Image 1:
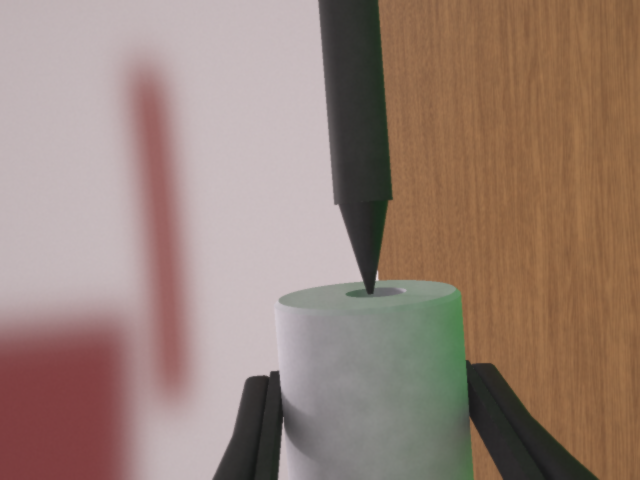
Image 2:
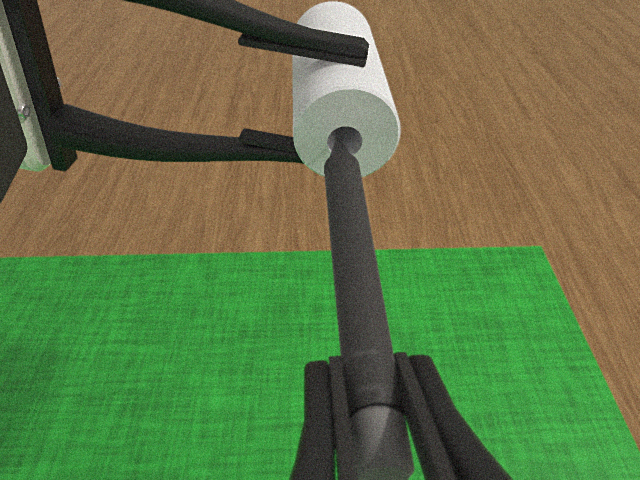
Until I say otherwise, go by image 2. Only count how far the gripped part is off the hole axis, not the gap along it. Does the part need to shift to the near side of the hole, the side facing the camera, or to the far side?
far
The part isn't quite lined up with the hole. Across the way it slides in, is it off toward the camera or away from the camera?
toward
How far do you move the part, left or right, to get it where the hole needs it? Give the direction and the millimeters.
2.0 mm right
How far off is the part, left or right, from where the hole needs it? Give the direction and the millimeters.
2.0 mm left
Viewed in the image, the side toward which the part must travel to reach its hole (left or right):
Right
